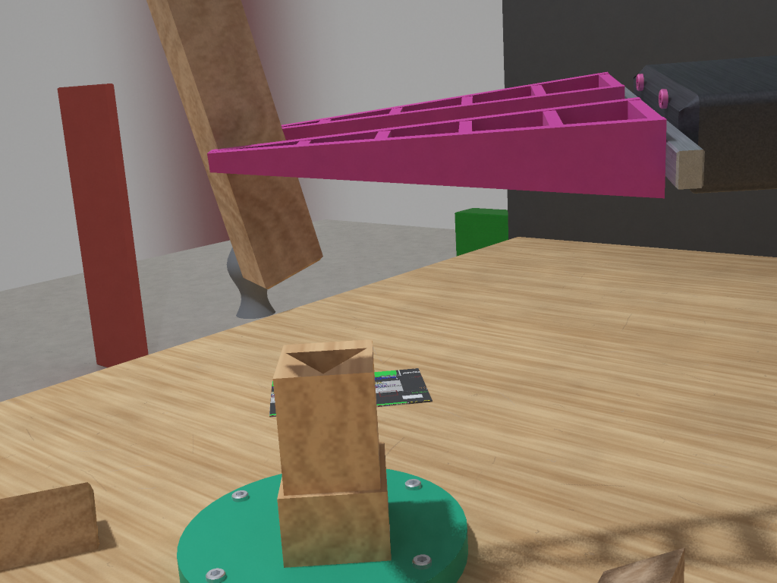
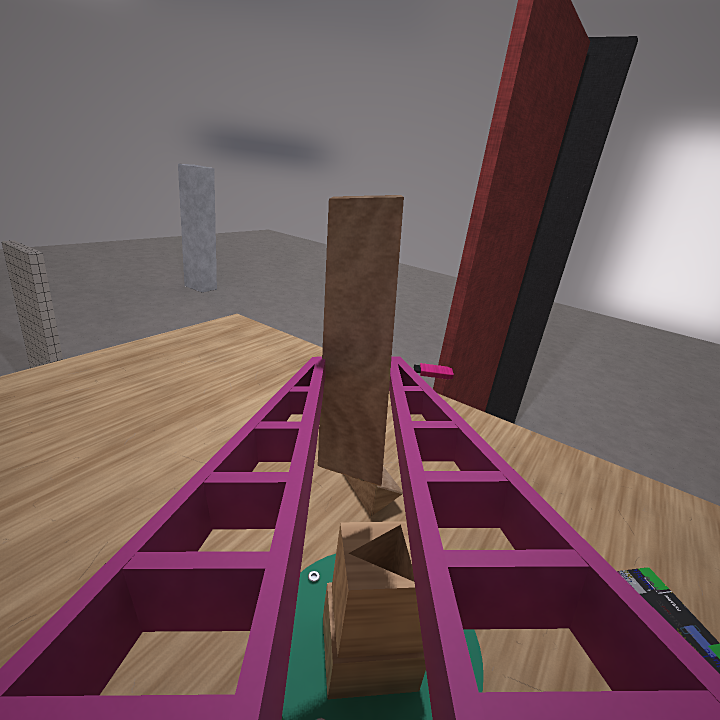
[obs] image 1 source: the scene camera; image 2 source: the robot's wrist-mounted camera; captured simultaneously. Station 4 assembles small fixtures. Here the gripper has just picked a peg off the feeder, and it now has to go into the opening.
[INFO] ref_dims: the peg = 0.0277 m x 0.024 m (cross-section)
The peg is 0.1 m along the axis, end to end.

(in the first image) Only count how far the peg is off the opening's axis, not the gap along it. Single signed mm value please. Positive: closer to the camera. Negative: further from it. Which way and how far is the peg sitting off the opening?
14
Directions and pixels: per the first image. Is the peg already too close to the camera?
Yes
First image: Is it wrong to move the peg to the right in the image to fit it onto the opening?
No
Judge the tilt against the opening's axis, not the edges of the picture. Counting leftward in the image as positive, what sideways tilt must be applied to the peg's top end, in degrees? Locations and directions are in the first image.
-13°
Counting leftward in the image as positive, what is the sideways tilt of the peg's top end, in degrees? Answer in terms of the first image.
13°
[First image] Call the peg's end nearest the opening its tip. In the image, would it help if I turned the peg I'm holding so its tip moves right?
No
